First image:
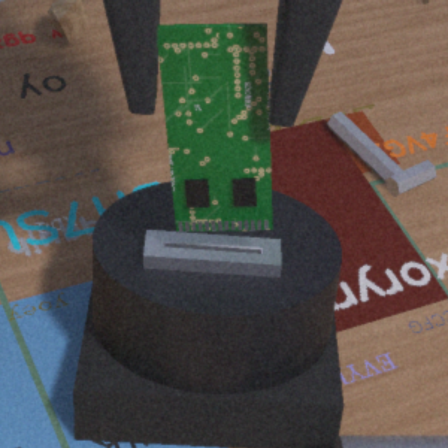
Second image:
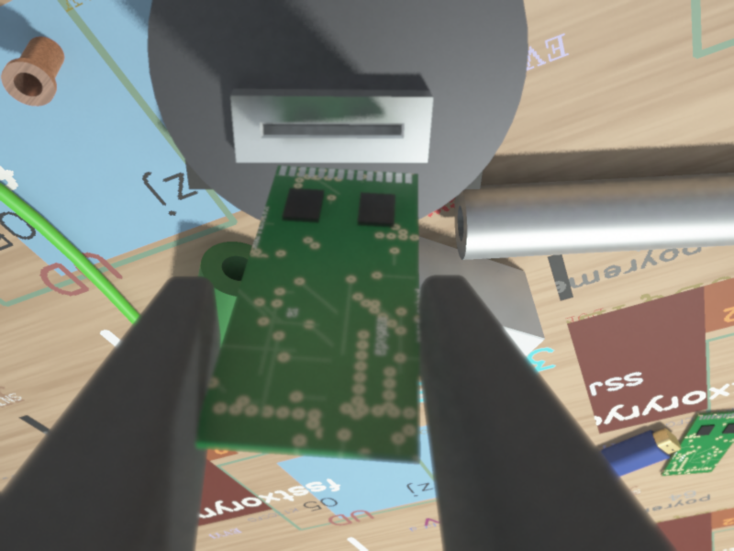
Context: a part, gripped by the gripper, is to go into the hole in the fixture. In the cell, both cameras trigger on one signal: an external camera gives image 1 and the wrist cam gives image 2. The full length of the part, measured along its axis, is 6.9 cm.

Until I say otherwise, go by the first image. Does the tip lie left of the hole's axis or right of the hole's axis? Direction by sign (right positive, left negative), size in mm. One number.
+3.1
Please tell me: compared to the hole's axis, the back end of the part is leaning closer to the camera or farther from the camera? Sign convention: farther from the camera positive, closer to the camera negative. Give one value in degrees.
-7
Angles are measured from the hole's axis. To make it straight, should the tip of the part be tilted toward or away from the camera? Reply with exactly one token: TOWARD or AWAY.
TOWARD
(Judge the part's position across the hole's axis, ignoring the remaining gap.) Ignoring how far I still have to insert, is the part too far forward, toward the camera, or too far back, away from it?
It's too far forward.
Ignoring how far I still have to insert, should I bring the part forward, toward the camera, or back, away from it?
I should bring it back.
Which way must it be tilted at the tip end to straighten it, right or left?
left
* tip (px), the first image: [224, 229]
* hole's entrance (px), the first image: [213, 247]
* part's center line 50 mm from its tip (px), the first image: [215, 87]
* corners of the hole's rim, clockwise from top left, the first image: [165, 241], [261, 248], [261, 252], [164, 246]
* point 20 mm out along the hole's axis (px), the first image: [217, 192]
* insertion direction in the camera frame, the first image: [-0.11, 0.78, 0.61]
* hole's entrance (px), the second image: [332, 130]
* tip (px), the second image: [347, 172]
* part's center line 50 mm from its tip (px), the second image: [321, 345]
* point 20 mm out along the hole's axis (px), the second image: [334, 169]
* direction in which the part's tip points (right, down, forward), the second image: [0.06, -0.64, 0.76]
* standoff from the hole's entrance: 10.1 mm
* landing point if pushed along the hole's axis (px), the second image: [346, 153]
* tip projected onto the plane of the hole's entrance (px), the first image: [222, 257]
